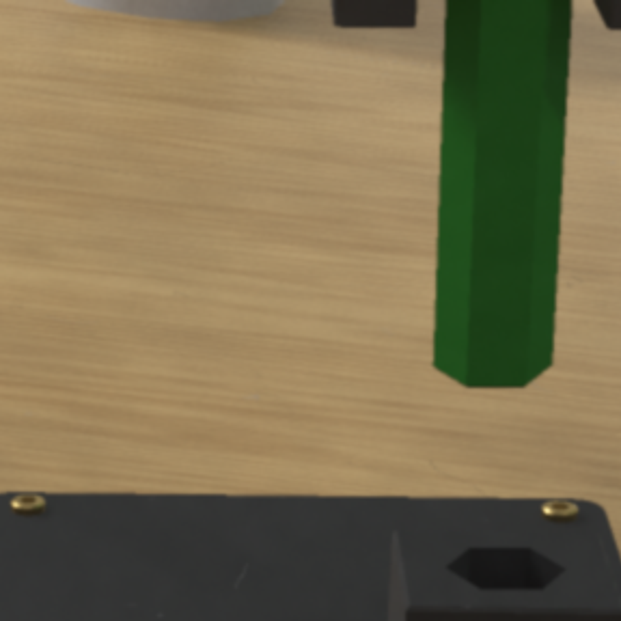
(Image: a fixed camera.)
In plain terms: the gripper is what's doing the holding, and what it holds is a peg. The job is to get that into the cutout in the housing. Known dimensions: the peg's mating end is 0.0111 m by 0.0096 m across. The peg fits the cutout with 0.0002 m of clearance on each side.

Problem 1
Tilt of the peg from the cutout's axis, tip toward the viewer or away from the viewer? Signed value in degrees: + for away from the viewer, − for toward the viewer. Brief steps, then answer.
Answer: If it were straight, the peg would be seen about 70° from end-on
It's seen about 67° from end-on
Its rear end leans 70 - 67 = 3° toward the viewer, so its tip points away from the viewer
Final answer: +3
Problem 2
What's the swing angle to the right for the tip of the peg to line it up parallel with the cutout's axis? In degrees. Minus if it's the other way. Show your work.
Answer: Tip at [492, 369]
30 mm back along its center line: [506, 63]
If it were straight, that would be at [513, 58]
The difference has a component of 7.4 px to the left
At about 11.38 px/mm, that's 7.4 / 11.38 = 0.7 mm
Its rear end leans asin(0.7 / 30) = 1° that way, so its tip points to the right
Final answer: -1
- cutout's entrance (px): [505, 568]
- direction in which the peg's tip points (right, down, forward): [0.07, 0.88, 0.46]
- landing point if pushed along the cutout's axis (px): [479, 560]
